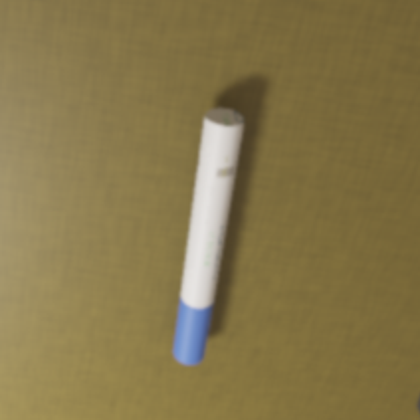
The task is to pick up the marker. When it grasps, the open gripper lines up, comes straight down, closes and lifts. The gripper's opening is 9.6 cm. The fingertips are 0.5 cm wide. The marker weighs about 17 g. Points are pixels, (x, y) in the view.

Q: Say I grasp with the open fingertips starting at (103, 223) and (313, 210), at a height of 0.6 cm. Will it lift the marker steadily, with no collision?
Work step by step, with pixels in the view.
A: Way in: clear.
The fingers overlap it by 1.0 cm from their tips.
Width at the pads: 1.6 cm
Once gripped, the pads press on it about 5° from head-on.
Weight: about 17 g
Center of mass: (204, 249), 1.8 cm horizontally from the middle of where it's gripped
The pads can hold that.
Answer: Yes
